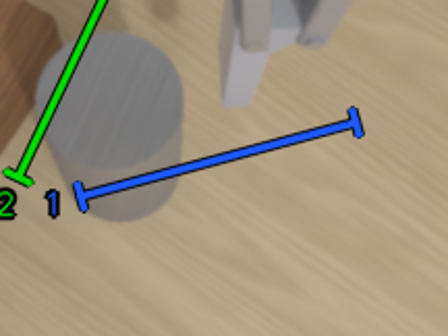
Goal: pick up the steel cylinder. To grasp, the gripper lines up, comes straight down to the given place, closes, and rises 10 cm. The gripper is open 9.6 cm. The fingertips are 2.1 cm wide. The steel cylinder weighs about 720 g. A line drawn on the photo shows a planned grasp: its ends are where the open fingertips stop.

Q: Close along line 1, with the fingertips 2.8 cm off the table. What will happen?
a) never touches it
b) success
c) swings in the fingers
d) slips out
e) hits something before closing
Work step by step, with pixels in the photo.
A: Open fingertips: (80, 196) and (355, 122)
Way in: a finger hits the steel cylinder at (59, 132).
Answer: e
